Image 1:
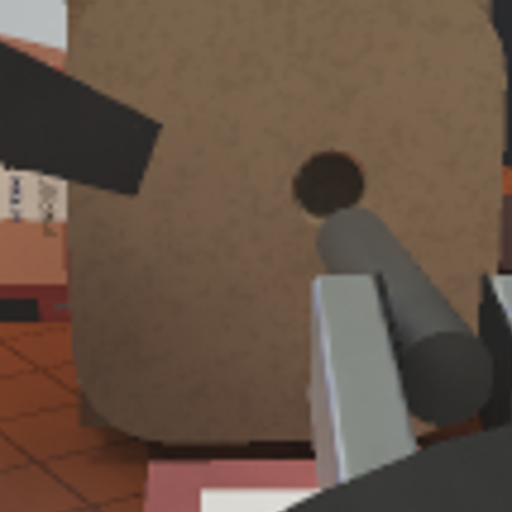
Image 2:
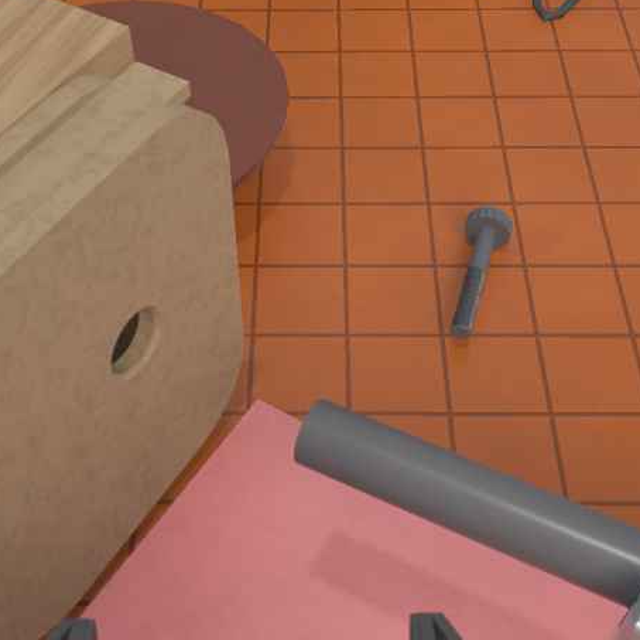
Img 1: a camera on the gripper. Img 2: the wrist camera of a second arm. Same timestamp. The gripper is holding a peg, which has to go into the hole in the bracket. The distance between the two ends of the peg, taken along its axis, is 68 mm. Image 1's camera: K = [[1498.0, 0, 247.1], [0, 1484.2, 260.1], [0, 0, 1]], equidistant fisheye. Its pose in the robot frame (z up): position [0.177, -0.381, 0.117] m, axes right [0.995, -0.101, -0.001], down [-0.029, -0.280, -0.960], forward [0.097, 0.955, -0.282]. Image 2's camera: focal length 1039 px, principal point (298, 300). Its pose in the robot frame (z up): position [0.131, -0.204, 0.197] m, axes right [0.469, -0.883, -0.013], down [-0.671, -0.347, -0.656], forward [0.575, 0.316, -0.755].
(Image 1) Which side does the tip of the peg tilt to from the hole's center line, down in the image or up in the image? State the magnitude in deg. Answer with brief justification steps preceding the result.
Tip at (352, 242)
50 mm back along its center line: (415, 333)
If it were straight, that would be at (395, 349)
The difference has a component of 15.1 px up in the image
At about 7.49 px/mm, that's 15.1 / 7.49 = 2.0 mm
Its back end leans asin(2.0 / 50) = 2° that way, so its tip points down in the image
=> 2° down
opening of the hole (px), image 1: (331, 189)
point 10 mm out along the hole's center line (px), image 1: (336, 202)
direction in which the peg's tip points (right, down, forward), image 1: [-0.09, -0.24, 0.97]
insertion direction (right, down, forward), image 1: [-0.04, -0.28, 0.96]
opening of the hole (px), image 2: (136, 343)
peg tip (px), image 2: (310, 430)
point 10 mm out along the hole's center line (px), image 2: (183, 367)
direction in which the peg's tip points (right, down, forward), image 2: [-0.88, -0.33, 0.35]
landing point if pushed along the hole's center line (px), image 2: (137, 343)
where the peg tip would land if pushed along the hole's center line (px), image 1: (331, 189)
